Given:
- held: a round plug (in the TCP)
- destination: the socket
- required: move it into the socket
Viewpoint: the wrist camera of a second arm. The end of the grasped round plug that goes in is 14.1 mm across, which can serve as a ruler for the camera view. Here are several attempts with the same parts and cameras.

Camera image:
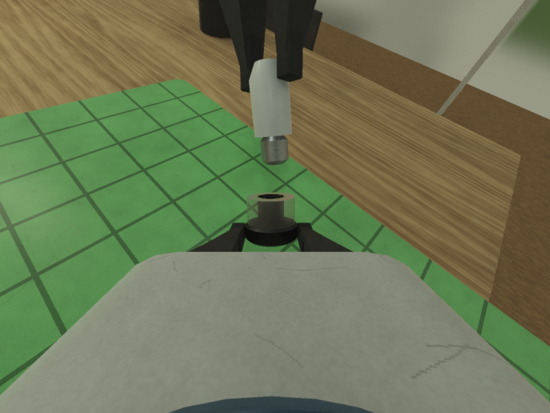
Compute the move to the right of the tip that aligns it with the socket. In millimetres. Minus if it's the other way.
-3
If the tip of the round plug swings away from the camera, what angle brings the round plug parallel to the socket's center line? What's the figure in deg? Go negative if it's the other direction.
-6
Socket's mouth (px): [270, 196]
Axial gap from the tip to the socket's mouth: 18 mm

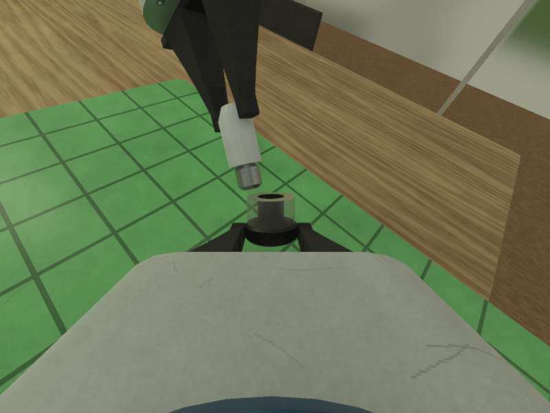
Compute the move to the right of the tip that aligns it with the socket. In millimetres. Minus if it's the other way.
11
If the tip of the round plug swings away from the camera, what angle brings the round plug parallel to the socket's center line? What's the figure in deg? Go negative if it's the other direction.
5
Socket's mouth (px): [270, 196]
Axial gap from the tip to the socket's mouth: 4 mm

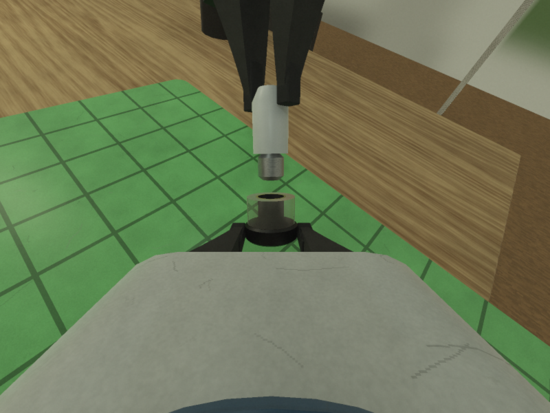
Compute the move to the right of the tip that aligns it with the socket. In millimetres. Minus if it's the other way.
0
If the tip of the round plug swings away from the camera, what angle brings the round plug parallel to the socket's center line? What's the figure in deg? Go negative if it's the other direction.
0
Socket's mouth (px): [270, 196]
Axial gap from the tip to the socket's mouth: 9 mm

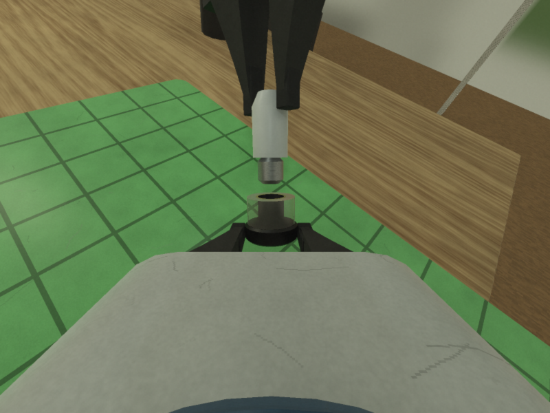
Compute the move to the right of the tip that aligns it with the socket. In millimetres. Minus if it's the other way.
0
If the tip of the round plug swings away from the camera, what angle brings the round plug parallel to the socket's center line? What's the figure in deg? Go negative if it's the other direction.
0
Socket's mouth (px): [270, 196]
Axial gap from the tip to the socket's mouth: 8 mm

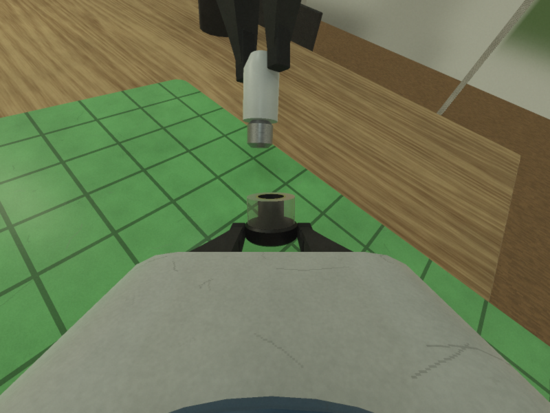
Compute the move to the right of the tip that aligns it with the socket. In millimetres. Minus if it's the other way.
6
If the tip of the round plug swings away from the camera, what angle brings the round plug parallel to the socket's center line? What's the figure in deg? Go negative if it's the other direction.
2
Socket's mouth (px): [270, 196]
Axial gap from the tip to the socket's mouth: 27 mm

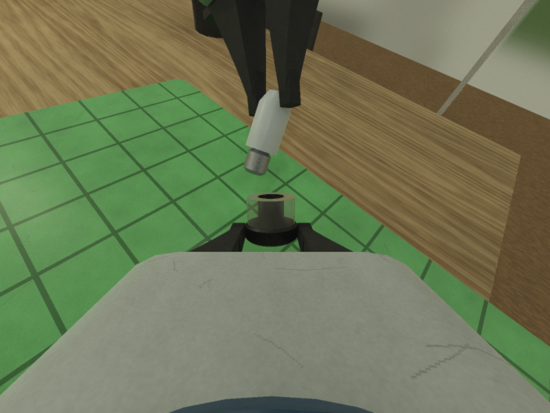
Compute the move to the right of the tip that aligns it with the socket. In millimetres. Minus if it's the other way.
10
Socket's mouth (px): [270, 196]
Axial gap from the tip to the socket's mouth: 12 mm
